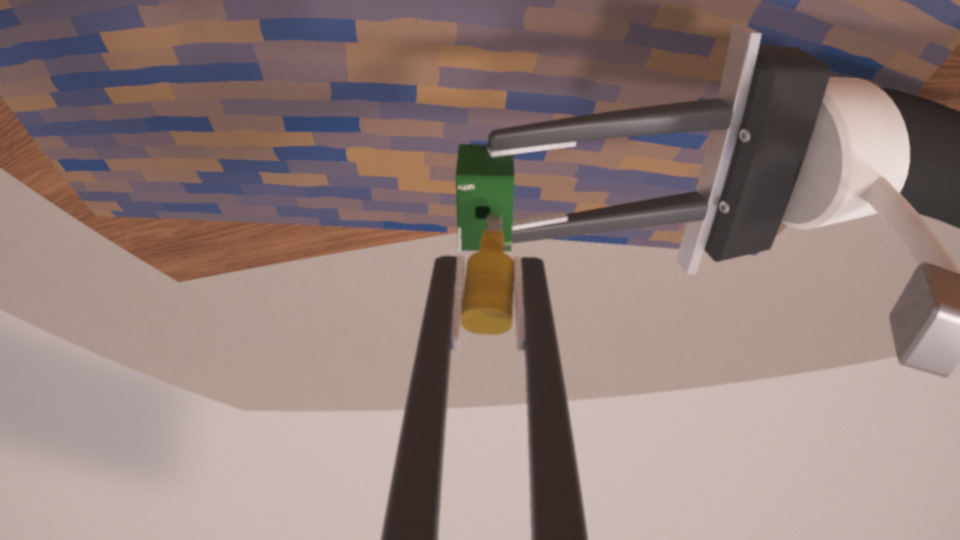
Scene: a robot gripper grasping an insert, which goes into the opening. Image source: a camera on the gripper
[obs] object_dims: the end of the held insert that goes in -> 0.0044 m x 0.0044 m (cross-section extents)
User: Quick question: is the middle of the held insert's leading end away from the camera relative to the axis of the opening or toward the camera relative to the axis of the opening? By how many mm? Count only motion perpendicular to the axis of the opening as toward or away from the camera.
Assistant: 4.7 mm toward

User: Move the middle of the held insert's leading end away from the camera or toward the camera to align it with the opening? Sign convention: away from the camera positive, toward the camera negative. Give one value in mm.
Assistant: +4.7

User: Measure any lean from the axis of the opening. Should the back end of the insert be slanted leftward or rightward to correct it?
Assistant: It should be slanted rightward.

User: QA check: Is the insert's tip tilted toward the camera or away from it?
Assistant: The tip is tilted 5° toward the camera.

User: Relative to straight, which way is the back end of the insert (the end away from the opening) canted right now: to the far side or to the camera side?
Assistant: Far side

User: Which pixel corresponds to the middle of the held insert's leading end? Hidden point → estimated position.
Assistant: (494, 218)

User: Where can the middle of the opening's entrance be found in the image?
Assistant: (482, 212)

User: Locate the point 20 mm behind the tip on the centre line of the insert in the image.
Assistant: (490, 266)

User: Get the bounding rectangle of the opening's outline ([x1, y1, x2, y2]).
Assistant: [474, 205, 490, 219]

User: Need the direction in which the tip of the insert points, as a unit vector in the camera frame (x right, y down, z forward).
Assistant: [0.07, -0.72, 0.69]

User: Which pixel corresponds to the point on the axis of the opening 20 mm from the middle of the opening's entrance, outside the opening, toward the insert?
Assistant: (481, 252)

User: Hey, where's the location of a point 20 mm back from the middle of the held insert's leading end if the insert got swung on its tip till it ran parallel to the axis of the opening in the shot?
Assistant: (494, 262)

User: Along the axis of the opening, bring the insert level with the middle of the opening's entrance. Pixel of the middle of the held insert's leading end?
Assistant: (494, 200)

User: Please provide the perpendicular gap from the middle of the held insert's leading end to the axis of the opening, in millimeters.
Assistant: 6.0
